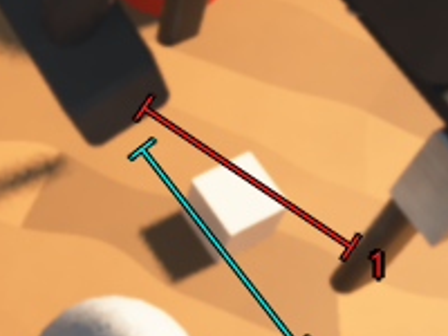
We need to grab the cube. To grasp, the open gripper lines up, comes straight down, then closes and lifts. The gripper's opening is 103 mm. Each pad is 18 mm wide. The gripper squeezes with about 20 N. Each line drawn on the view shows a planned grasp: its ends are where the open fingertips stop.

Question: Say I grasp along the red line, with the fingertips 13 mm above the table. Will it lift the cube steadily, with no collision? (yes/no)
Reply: no
